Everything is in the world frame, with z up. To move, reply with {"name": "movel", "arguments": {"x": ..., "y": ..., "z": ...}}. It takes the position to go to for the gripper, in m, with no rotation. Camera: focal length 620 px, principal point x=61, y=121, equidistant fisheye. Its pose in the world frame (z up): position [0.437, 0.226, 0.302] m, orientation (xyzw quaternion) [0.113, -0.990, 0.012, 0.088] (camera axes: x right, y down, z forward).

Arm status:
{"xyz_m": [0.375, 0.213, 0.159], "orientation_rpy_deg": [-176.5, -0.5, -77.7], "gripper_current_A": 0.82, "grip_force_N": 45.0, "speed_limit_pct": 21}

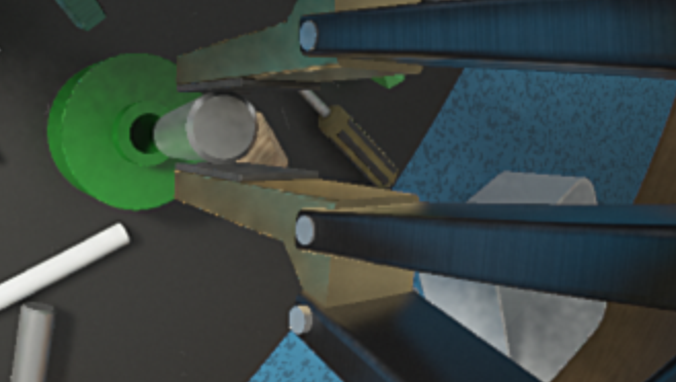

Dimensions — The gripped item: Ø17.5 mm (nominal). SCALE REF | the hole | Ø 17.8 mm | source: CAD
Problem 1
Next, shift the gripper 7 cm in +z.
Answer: {"name": "movel", "arguments": {"x": 0.375, "y": 0.213, "z": 0.229}}
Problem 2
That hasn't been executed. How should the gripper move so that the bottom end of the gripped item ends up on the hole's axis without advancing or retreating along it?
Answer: {"name": "movel", "arguments": {"x": 0.375, "y": 0.213, "z": 0.159}}
